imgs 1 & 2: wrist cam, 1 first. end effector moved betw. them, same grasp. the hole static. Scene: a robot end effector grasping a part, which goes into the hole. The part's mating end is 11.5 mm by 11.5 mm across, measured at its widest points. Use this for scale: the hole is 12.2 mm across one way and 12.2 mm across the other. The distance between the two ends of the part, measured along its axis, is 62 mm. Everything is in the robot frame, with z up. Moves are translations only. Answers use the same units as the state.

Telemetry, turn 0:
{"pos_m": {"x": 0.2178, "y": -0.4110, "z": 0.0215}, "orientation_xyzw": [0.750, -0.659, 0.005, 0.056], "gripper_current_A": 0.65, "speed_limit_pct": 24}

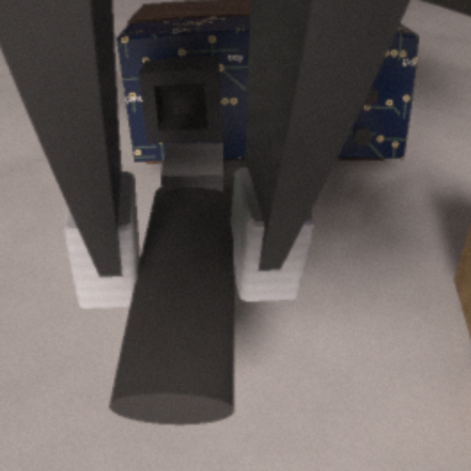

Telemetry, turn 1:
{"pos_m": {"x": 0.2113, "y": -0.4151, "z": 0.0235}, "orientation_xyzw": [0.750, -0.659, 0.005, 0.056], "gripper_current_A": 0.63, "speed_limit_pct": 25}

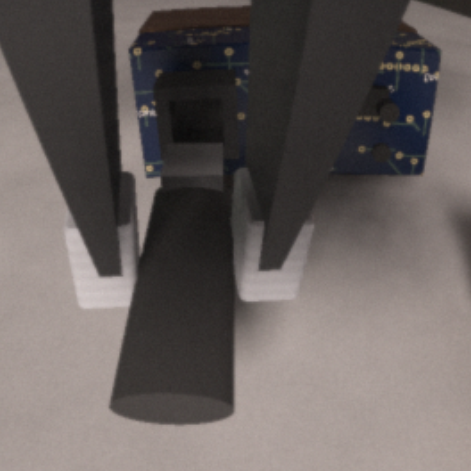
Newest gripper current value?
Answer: 0.63 A
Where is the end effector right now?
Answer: {"x": 0.2113, "y": -0.4151, "z": 0.0235}
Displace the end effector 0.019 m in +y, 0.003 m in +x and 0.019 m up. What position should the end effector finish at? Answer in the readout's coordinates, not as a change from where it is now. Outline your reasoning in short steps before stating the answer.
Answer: Now at {"x": 0.2113, "y": -0.4151, "z": 0.0235}
Move by {"x": 0.0030, "y": 0.0190, "z": 0.0190}
x: 0.2113 + 0.0030 = 0.2143
y: -0.4151 + 0.0190 = -0.3961
z: 0.0235 + 0.0190 = 0.0425
=> {"x": 0.2143, "y": -0.3961, "z": 0.0425}
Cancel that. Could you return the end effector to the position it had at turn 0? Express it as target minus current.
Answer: {"x": 0.0065, "y": 0.0041, "z": -0.0020}
